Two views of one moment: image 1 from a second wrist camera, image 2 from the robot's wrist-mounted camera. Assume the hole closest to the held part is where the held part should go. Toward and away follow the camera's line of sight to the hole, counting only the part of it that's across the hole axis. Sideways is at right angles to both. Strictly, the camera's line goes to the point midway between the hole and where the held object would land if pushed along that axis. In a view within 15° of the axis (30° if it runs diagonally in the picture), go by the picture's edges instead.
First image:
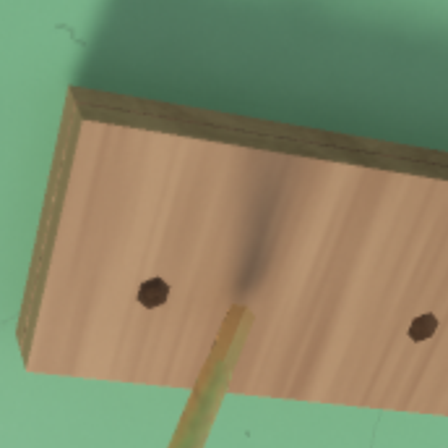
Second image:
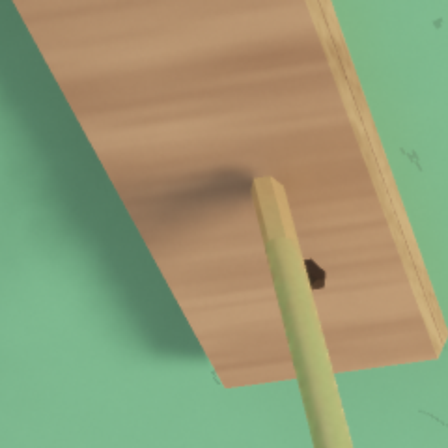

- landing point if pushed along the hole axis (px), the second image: (272, 183)
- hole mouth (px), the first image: (153, 293)
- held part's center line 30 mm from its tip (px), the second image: (318, 390)
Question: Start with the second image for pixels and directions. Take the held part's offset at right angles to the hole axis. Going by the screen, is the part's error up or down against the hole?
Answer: The error is up on the screen.
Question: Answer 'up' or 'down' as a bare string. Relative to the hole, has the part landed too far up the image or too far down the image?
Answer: up
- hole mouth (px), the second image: (309, 274)
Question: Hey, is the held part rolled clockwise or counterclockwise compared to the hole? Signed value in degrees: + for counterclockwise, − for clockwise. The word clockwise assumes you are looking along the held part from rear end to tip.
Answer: -7
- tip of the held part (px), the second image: (266, 187)
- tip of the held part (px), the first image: (240, 315)
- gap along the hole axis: 1.8 mm
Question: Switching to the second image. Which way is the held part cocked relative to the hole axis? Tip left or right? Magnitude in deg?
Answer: left, 17 degrees
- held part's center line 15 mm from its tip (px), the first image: (204, 403)
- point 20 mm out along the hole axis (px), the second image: (254, 341)
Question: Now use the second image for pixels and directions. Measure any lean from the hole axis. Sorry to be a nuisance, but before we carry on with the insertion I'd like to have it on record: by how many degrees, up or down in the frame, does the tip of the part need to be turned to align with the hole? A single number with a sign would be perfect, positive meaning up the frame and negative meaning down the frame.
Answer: -25°
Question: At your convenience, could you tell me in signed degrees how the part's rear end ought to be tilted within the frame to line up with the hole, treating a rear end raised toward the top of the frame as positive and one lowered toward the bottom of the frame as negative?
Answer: +25°
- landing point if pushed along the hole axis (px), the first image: (236, 306)
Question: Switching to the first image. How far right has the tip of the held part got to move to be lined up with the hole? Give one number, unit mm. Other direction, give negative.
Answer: -7.9
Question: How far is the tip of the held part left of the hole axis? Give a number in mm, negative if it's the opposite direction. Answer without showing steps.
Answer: -7.9
